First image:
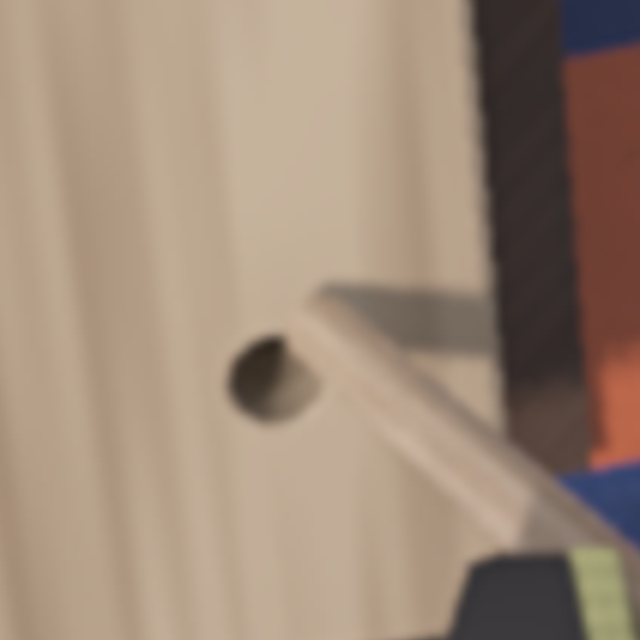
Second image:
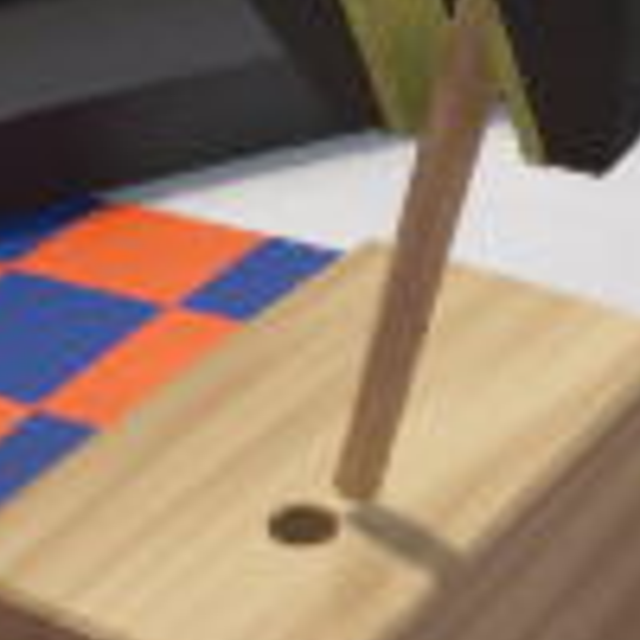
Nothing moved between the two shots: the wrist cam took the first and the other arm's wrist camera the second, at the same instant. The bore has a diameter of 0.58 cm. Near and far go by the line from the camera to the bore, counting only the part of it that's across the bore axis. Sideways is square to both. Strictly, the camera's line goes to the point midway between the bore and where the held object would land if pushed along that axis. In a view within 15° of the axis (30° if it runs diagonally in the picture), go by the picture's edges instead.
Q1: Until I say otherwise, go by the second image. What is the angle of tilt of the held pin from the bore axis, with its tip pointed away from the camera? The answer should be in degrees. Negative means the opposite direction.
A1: 11

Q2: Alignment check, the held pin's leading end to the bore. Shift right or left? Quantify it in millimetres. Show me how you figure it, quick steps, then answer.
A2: Tip at [356, 484], bore at [303, 524]
Gap along the axis ≈ 2.4 mm
Pushed straight in, it lands at [357, 508]
Its miss has a component of 54.2 px right
Scale that way ≈ 12.3 px/mm
Offset = 54.2 / 12.3 = 4.4 mm
Final answer: Left, 4.4 mm

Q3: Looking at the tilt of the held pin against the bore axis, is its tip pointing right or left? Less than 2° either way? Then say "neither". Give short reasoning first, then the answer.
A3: Tip at [356, 484]
30 mm back along its center line: [438, 185]
If it were straight, that would be at [348, 143]
The difference has a component of 86.3 px right
At about 14.44 px/mm, that's 86.3 / 14.44 = 6.0 mm
Its back end leans asin(6.0 / 30) = 12° that way, so its tip points left
Final answer: Left

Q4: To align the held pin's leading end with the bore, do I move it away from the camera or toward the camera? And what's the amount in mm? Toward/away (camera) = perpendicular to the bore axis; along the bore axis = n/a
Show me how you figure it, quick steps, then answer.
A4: The second image: tip at [356, 484], bore at [303, 524]
The first image: tip at [318, 327], bore at [277, 381]
Let g be the gap along the axis, d the offset away from the second image's camera, and s the offset to the right in the second image
s ≈ 4.4 mm
In the second image it looks 3.0 mm out along the axis: 0.81 g + 0.59 d - 0.01 s = 3.0
In the first image it looks -2.0 mm out along the axis: 0.45 g - 0.83 d - 0.34 s = -2.0
Solving: g = 2.4 mm, d = 1.9 mm
Final answer: Toward, 1.9 mm
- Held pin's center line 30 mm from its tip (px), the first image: [588, 565]
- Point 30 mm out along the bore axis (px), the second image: [287, 187]
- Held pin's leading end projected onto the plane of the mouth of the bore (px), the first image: [311, 311]
